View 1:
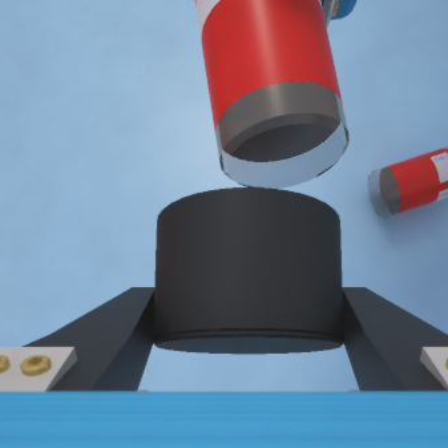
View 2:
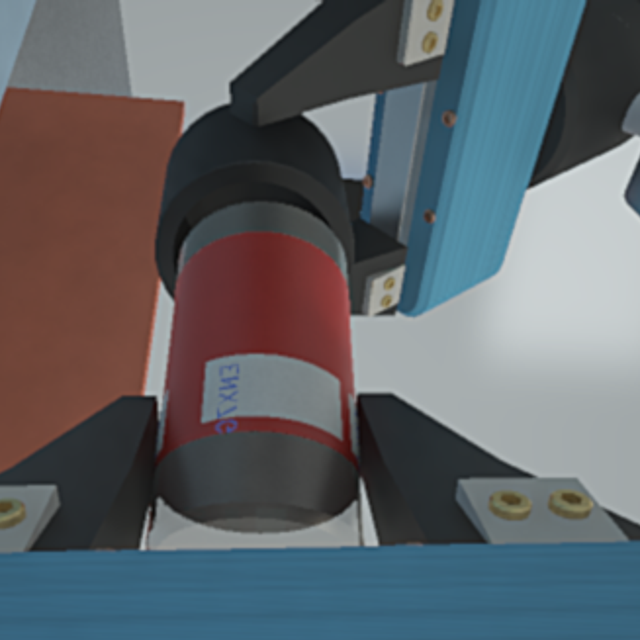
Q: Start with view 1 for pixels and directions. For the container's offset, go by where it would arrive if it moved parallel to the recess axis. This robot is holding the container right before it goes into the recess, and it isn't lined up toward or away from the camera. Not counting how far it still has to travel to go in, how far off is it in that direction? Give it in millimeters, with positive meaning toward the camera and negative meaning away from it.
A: +1.5 mm
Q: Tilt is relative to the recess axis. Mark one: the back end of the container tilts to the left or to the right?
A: left
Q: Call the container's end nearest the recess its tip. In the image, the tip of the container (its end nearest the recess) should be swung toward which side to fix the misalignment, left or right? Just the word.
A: left
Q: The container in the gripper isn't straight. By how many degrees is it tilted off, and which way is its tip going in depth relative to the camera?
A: 2°, tip toward the camera
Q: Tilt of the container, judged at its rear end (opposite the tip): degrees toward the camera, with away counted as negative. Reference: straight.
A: -2°
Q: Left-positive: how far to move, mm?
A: 11.9 mm
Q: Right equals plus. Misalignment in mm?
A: 11.9 mm
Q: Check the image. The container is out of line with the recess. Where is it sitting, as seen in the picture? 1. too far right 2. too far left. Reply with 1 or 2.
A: 1
